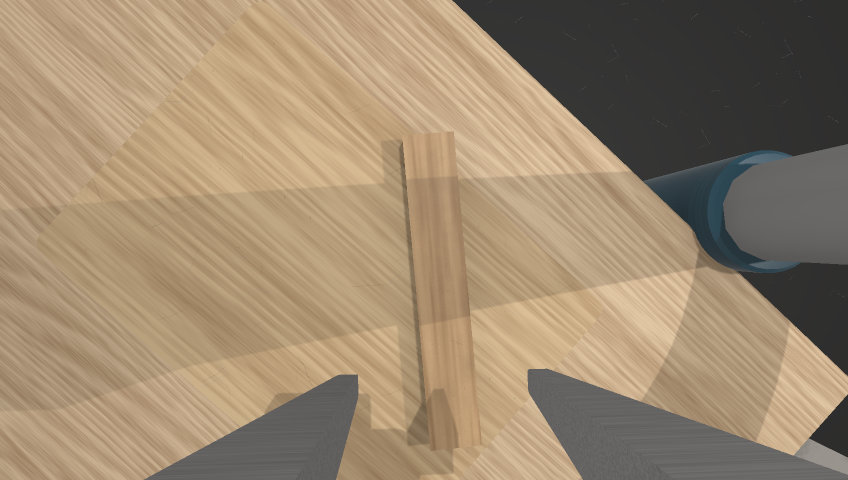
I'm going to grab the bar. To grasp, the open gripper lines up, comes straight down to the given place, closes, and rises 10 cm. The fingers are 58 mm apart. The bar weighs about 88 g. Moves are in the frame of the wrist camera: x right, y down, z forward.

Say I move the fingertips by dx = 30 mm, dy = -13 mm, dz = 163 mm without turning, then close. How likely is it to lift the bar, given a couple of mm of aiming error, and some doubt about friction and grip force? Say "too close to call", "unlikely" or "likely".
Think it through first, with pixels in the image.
Open fingertips: [434, 290] and [513, 288]
Their height above the table: 11 mm
Way in: a finger hits the bar at [434, 295].
Answer: unlikely
